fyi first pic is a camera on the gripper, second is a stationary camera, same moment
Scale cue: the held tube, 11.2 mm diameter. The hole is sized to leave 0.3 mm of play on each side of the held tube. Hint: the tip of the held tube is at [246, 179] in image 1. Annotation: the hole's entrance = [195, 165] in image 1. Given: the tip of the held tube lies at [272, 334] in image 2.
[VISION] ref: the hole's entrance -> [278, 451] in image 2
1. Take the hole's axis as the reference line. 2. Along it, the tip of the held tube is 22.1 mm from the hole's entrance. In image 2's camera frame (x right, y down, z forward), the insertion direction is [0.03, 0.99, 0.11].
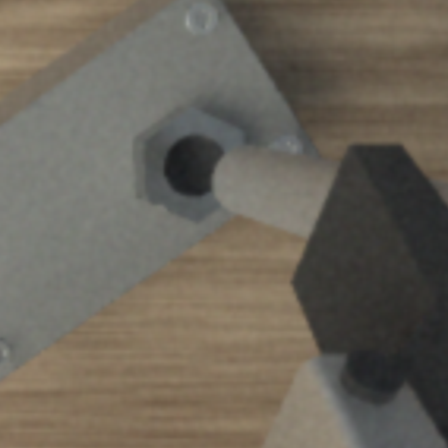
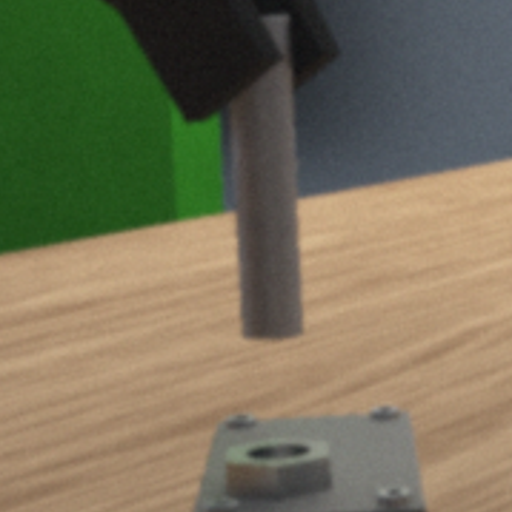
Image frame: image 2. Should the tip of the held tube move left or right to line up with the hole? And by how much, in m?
0.0001 m left

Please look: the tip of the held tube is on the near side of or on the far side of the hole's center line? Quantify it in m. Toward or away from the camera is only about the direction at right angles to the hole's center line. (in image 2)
0.0000 m

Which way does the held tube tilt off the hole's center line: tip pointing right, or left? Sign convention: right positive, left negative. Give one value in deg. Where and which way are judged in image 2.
0
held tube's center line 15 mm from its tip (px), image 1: [291, 191]
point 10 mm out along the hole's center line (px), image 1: [217, 171]
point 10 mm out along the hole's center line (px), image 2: [275, 398]
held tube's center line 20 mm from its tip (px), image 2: [267, 226]
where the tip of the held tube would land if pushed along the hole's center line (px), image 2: [278, 451]
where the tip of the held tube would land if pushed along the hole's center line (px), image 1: [194, 165]
